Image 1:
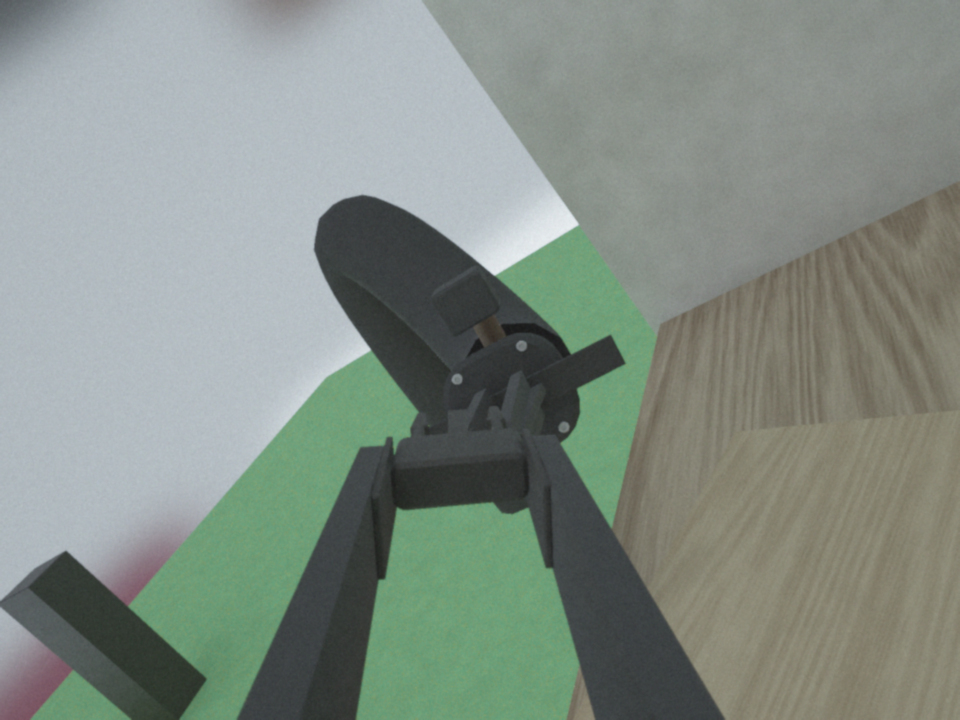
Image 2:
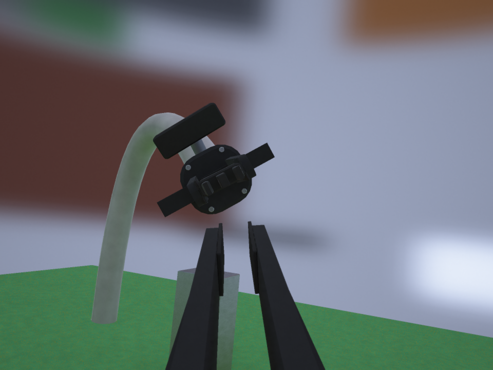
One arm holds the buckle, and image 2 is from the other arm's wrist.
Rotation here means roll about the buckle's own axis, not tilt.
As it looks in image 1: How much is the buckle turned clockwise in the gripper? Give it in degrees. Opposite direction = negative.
-2

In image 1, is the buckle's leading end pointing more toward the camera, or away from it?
away

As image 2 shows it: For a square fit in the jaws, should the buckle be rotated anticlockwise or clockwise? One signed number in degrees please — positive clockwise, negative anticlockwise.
-2
